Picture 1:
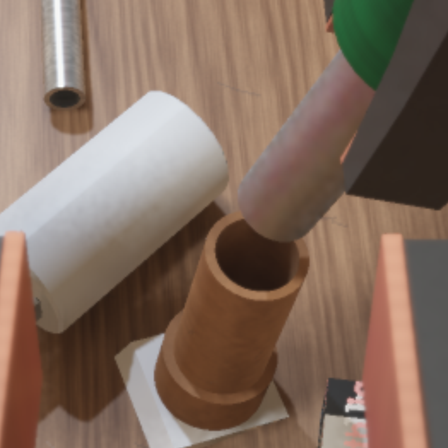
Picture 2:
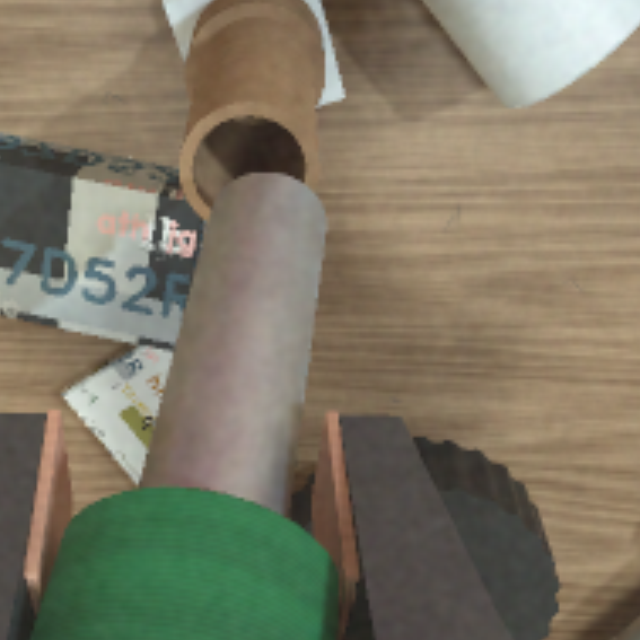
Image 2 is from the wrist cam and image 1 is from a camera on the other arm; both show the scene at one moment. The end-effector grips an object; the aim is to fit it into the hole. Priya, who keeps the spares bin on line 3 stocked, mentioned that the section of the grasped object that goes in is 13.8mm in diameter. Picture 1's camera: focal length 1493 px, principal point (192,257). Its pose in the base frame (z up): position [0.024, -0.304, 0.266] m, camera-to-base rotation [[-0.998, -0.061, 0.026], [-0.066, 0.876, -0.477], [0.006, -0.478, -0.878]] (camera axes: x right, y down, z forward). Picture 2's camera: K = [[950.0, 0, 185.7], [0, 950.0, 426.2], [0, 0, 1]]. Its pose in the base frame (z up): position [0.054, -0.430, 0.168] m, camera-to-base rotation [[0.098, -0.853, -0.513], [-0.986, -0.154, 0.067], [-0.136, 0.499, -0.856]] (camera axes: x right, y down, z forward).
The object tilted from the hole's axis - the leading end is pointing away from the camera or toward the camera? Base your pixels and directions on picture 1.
Away
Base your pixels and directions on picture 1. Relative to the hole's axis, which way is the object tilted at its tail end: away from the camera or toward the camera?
Toward
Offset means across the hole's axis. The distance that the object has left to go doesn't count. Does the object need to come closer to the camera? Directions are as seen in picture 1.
Yes.
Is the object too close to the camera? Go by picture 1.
No.
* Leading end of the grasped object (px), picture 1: (277,203)
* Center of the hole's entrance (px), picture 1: (257,254)
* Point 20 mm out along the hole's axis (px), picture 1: (283,186)
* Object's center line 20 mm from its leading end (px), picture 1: (326,143)
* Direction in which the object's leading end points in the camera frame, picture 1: [-0.32, 0.42, 0.85]
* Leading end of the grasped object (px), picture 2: (268,222)
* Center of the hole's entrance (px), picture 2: (248,171)
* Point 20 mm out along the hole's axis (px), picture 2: (243,248)
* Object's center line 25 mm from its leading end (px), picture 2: (238,370)
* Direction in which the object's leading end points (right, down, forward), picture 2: [0.17, -0.74, 0.65]
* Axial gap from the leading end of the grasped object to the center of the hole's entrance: 11 mm
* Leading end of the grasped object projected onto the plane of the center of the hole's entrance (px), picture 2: (269,180)
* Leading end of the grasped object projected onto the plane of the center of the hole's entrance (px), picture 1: (263,241)
